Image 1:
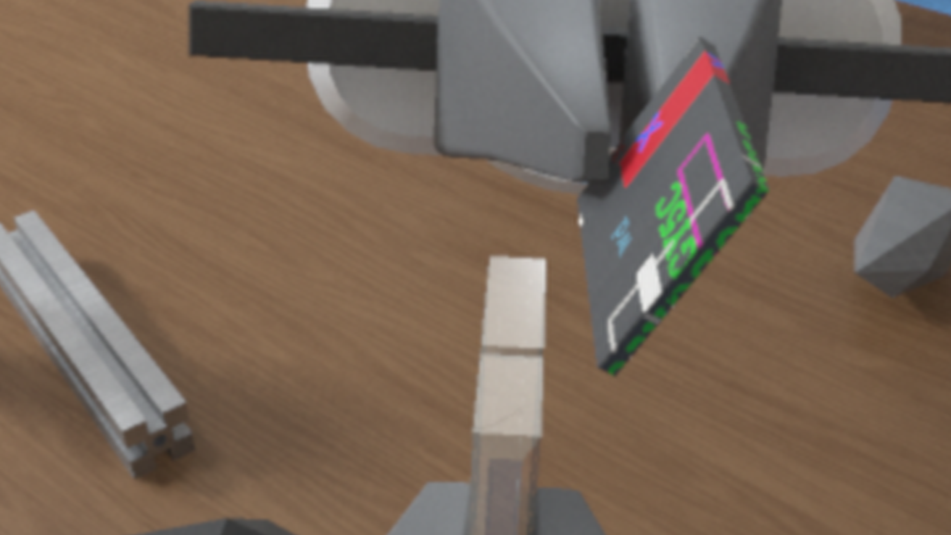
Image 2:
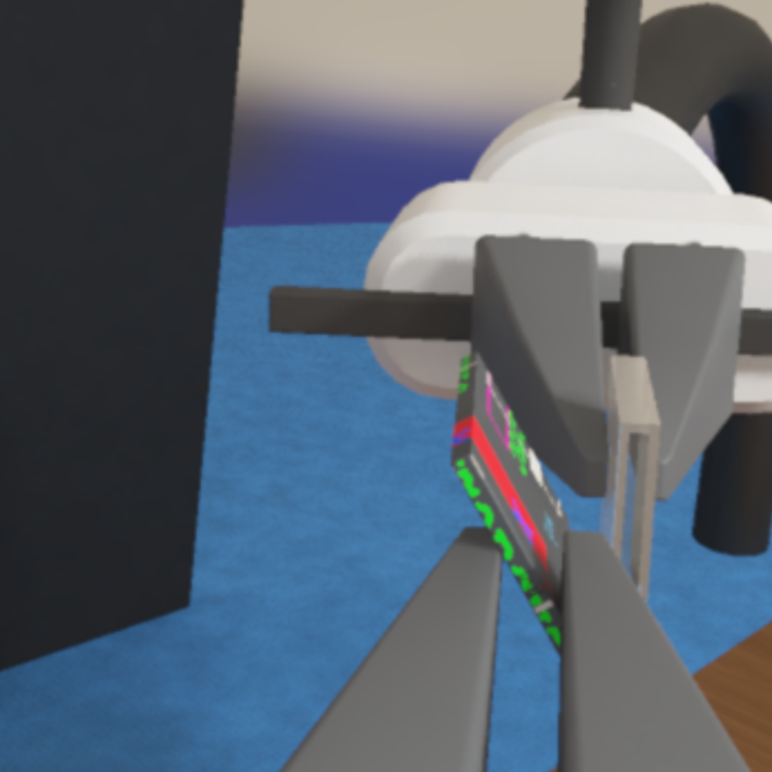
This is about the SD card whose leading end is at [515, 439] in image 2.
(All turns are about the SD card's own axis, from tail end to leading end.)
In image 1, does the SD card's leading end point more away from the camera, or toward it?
Toward
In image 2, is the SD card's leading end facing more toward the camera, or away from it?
Away
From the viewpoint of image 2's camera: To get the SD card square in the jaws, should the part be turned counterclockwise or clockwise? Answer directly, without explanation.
Clockwise
